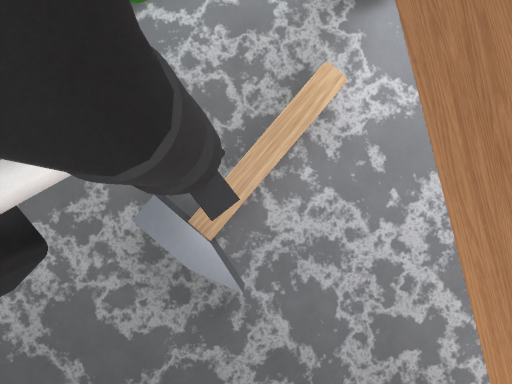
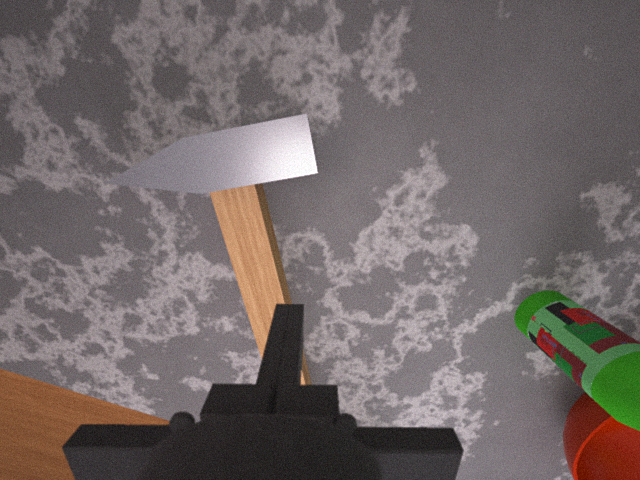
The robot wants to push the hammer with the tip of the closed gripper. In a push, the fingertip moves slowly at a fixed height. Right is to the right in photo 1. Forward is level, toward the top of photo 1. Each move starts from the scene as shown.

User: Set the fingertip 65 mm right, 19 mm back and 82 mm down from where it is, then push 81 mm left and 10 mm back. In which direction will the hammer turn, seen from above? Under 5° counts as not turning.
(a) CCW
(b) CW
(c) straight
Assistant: a

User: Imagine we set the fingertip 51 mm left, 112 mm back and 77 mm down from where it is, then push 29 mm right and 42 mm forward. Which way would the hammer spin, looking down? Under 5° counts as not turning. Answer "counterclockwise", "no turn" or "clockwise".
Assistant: no turn

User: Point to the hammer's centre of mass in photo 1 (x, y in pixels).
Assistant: (195, 231)

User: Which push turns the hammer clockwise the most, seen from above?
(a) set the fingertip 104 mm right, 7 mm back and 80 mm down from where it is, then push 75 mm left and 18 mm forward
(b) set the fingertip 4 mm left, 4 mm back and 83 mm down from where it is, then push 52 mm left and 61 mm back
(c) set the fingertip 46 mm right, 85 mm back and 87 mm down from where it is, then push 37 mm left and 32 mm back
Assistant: (c)

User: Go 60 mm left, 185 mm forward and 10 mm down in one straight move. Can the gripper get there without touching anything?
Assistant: No

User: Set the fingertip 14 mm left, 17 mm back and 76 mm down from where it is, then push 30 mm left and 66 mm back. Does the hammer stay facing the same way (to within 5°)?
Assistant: No.

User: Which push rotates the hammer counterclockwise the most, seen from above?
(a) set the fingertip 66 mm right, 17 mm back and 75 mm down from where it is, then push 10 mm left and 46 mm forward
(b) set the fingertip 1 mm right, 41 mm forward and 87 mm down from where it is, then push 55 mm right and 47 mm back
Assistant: (a)
